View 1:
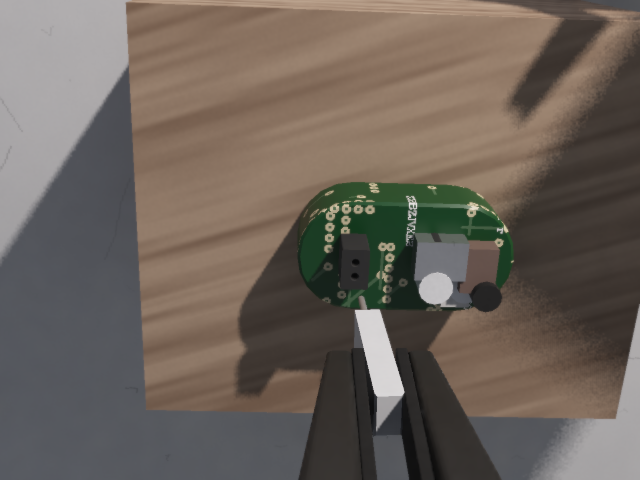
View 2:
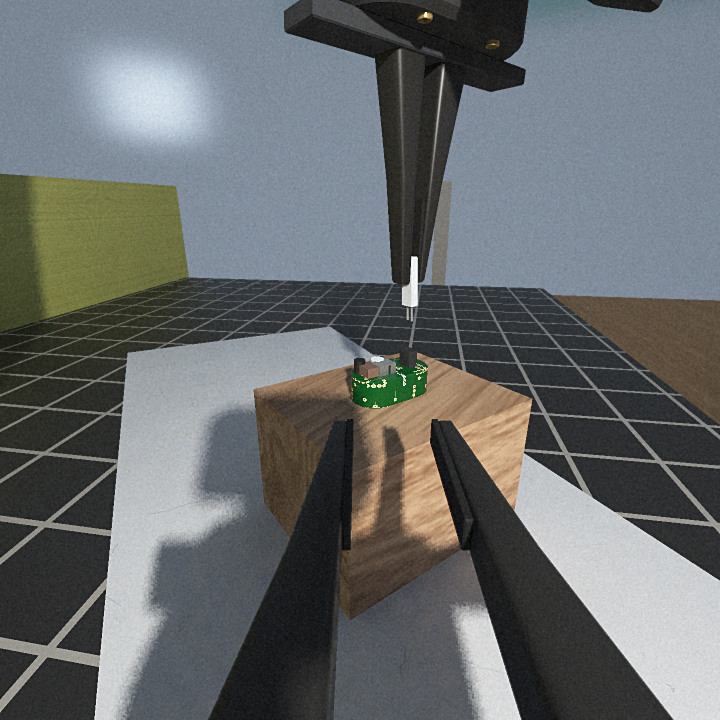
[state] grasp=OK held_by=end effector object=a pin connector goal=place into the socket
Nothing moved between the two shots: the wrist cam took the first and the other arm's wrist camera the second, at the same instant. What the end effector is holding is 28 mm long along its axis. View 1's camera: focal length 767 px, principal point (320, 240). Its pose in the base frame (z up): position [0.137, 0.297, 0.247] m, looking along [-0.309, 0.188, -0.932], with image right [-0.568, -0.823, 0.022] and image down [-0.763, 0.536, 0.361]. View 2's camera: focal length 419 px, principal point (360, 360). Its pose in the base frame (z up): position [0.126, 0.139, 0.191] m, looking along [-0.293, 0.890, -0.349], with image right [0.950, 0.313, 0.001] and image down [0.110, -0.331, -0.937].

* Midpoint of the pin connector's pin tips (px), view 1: (360, 306)
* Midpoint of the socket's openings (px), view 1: (355, 269)
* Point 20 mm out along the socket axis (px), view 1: (364, 325)
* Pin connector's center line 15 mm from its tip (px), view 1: (374, 357)
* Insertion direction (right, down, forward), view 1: [-0.02, -0.36, 0.93]
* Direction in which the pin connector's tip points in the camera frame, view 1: [-0.07, -0.38, 0.92]
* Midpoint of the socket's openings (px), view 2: (408, 349)
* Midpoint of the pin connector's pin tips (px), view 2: (409, 320)
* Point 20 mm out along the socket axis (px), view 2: (410, 306)
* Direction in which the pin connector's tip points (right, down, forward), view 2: [0.05, 0.93, 0.36]
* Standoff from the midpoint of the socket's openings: 1.37 cm
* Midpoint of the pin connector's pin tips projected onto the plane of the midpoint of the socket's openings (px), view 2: (408, 349)
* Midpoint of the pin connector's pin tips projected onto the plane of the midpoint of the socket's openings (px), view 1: (355, 270)

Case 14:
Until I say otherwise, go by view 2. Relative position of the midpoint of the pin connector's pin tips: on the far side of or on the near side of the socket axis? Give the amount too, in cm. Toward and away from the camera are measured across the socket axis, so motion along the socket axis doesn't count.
Far side, 0.01 cm

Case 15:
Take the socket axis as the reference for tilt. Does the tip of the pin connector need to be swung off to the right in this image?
No.

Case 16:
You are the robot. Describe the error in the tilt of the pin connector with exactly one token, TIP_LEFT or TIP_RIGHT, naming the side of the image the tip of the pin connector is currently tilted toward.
TIP_RIGHT

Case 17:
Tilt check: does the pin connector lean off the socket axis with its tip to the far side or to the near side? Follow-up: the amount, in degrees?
Far side, 0.9 deg
